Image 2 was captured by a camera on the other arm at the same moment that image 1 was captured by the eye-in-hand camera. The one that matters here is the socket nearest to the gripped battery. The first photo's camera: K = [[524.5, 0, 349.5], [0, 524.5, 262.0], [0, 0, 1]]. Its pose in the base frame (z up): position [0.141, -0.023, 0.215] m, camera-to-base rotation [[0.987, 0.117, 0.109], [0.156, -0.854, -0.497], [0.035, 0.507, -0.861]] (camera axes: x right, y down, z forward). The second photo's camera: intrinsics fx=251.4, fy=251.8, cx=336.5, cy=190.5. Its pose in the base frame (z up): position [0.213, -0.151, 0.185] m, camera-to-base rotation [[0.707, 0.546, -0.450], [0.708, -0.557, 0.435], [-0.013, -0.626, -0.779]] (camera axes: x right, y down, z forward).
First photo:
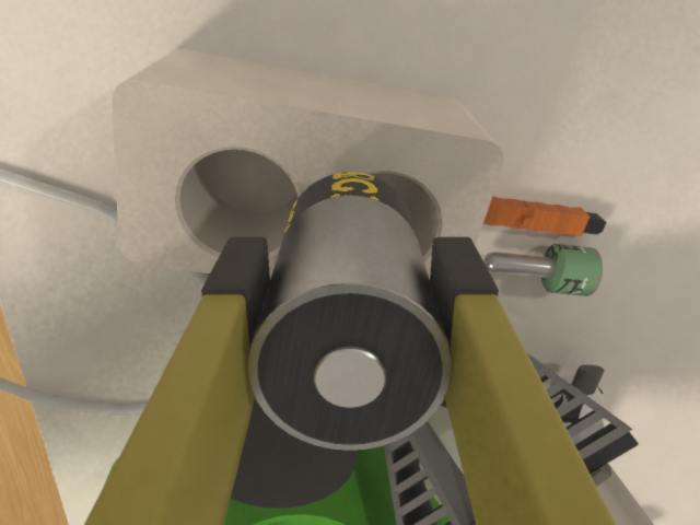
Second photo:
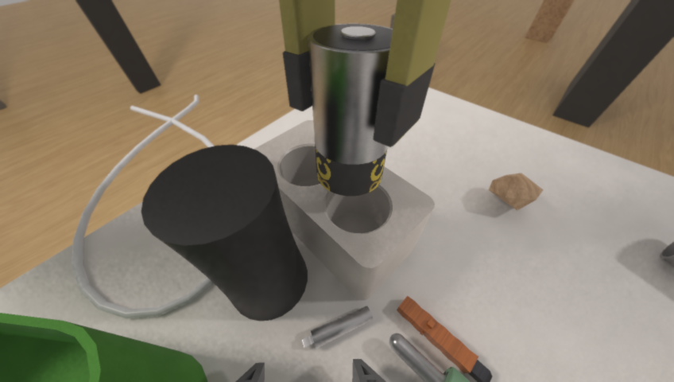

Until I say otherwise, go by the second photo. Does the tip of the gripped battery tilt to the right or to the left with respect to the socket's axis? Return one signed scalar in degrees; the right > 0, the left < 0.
-1
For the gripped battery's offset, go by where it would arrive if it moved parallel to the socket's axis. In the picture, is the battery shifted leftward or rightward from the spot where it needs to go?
It's shifted leftward.
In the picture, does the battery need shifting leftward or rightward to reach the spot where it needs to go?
It needs shifting rightward.
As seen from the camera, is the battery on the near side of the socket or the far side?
far
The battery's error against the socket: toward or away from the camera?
Away
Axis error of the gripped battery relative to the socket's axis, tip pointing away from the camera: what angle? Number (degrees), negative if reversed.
-5
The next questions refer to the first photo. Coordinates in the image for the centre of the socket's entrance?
(381, 229)
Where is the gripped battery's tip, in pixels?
(349, 232)
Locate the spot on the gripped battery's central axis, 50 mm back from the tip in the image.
(349, 336)
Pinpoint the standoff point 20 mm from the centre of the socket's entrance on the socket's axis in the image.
(388, 263)
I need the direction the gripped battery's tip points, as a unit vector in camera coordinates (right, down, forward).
[0.00, -0.43, 0.90]
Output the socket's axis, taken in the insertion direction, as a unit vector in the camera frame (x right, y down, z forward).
[-0.04, -0.51, 0.86]
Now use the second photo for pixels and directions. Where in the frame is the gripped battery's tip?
(349, 172)
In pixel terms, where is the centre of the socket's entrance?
(357, 203)
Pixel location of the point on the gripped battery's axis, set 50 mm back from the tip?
(355, 69)
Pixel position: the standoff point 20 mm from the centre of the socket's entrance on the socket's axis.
(360, 178)
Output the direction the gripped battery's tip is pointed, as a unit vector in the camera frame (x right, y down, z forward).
[-0.01, 0.70, 0.72]
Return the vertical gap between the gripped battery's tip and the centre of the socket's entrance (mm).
12.5 mm
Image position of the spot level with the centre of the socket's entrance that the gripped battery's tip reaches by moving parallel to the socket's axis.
(348, 188)
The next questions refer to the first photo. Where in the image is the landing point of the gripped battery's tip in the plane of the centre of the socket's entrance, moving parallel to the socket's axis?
(348, 212)
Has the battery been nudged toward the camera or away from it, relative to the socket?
Toward it
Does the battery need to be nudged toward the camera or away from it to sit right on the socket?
Away from it
